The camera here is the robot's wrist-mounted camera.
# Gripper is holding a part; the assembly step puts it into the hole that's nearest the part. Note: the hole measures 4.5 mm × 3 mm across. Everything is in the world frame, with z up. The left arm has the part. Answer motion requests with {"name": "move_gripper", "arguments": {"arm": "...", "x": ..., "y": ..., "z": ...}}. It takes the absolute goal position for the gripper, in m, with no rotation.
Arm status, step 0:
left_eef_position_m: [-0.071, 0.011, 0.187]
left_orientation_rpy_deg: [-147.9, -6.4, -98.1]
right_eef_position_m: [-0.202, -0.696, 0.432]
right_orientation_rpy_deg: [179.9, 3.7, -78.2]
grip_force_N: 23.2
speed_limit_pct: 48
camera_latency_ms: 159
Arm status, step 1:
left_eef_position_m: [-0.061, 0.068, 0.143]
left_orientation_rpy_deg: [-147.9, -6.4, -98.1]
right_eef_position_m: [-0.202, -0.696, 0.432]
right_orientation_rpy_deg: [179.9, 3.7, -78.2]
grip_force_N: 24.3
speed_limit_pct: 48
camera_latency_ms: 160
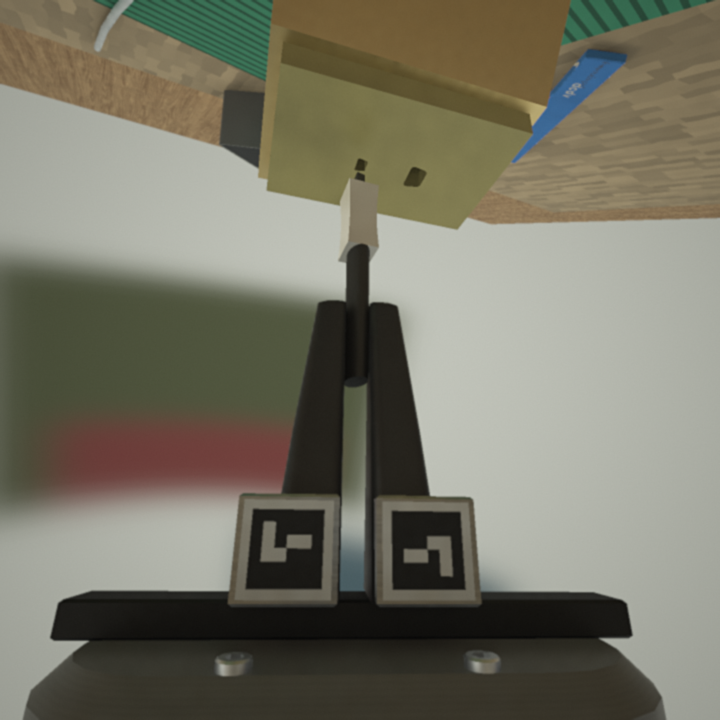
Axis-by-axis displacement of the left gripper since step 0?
[0.010, 0.057, -0.044]
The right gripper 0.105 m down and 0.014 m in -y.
{"name": "move_gripper", "arguments": {"arm": "right", "x": -0.202, "y": -0.710, "z": 0.327}}
